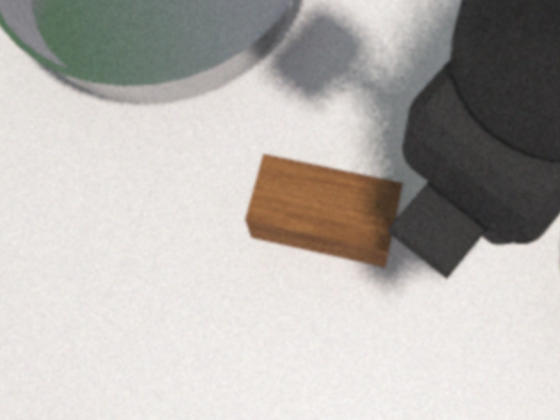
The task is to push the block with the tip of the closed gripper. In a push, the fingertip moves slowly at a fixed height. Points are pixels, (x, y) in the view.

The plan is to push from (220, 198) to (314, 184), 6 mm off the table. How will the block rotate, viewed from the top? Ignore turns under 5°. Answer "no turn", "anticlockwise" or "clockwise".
clockwise
